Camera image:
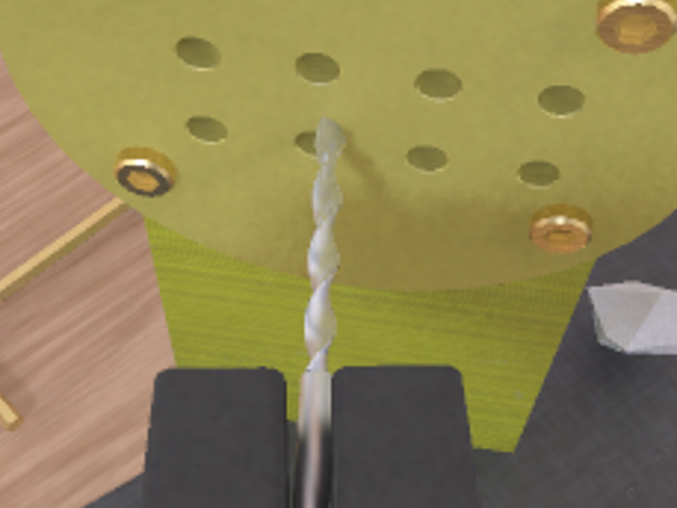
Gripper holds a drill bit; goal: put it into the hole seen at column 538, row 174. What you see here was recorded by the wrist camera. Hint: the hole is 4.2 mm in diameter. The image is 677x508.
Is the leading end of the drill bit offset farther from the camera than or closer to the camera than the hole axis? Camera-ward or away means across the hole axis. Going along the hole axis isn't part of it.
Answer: closer
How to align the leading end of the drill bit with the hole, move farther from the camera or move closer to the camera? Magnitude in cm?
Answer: 0.4 cm farther
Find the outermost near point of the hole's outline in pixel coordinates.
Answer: (541, 162)
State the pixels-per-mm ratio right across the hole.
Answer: 9.9
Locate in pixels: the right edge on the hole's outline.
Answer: (559, 177)
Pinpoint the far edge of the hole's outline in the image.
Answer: (535, 186)
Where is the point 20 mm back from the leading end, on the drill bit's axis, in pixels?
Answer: (323, 283)
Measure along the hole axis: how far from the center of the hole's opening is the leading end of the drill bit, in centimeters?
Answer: 0.0 cm
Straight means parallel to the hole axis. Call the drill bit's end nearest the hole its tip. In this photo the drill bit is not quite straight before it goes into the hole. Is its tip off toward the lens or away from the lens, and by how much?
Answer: Away from the lens, 8°
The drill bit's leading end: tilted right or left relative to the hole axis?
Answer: left
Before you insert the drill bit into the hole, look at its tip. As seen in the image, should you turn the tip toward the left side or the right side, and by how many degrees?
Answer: The right side, 6 degrees
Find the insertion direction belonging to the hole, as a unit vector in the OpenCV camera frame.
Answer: [0.15, -0.91, 0.38]
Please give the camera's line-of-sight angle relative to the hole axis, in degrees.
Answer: 54
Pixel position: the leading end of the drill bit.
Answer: (331, 126)
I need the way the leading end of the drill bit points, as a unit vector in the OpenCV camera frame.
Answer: [0.05, -0.86, 0.51]
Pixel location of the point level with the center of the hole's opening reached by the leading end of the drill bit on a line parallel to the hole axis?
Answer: (331, 124)
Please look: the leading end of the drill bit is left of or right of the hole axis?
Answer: left
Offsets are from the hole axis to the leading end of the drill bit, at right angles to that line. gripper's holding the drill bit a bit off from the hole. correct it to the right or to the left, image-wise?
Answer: to the right
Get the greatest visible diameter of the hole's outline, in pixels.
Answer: 42
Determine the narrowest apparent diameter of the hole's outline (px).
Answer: 25
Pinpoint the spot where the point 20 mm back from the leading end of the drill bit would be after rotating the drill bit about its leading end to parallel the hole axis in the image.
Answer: (299, 299)
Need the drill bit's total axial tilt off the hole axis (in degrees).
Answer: 10
